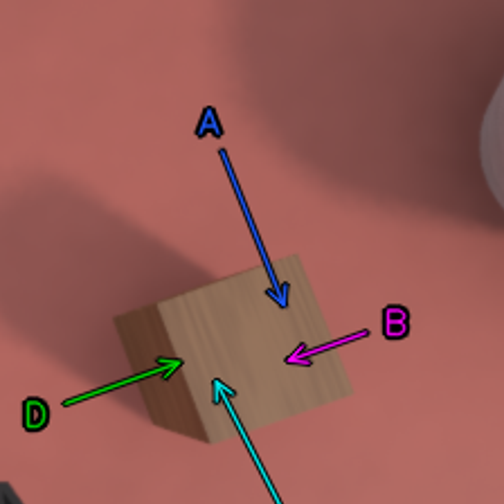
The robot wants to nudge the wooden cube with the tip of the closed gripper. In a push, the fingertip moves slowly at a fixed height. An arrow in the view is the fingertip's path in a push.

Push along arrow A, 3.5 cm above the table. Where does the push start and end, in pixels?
From (222, 151) to (283, 305)

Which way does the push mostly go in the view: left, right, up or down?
down

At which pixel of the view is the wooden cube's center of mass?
(215, 350)

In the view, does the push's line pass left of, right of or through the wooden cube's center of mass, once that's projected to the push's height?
Right of it

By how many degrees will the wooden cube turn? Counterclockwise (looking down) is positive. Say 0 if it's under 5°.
-38
